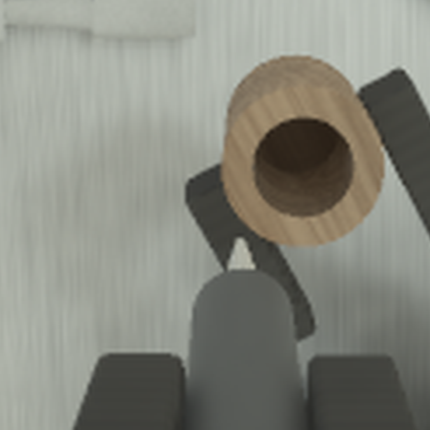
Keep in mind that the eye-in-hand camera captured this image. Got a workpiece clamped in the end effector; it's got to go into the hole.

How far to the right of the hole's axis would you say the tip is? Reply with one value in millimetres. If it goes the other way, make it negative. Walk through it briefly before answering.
Tip at (240, 242), hole at (303, 167)
Gap along the axis ≈ 4.5 mm
Pushed straight in, it lands at (240, 234)
Its miss has a component of 62.3 px to the left
Scale that way ≈ 7.34 px/mm
Offset = 62.3 / 7.34 = 8.5 mm
Answer: -8.5
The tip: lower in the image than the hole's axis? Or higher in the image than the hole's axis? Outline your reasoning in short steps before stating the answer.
Tip at (240, 242), hole at (303, 167)
Gap along the axis ≈ 4.5 mm
Pushed straight in, it lands at (240, 234)
Its miss has a component of 66.9 px toward the bottom of the picture
Scale that way ≈ 7.19 px/mm
Offset = 66.9 / 7.19 = 9.3 mm
Answer: lower
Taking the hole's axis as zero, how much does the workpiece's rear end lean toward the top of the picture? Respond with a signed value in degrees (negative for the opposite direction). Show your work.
Tip at (240, 242)
50 mm back along its center line: (243, 371)
If it were straight, that would be at (237, 366)
The difference has a component of 4.5 px toward the bottom of the picture
At about 9.55 px/mm, that's 4.5 / 9.55 = 0.5 mm
Its rear end leans asin(0.5 / 50) = 1° that way, so its tip points toward the top of the picture
Answer: -1
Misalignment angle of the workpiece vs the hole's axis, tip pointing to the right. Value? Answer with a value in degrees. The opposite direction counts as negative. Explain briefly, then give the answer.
Tip at (240, 242)
50 mm back along its center line: (243, 371)
If it were straight, that would be at (237, 366)
The difference has a component of 5.6 px to the right
At about 10.12 px/mm, that's 5.6 / 10.12 = 0.6 mm
Its rear end leans asin(0.6 / 50) = 1° that way, so its tip points to the left
Answer: -1
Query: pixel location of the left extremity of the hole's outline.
(252, 168)
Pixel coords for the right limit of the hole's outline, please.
(354, 167)
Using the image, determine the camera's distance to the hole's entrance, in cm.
18.5 cm
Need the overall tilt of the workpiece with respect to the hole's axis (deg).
1°
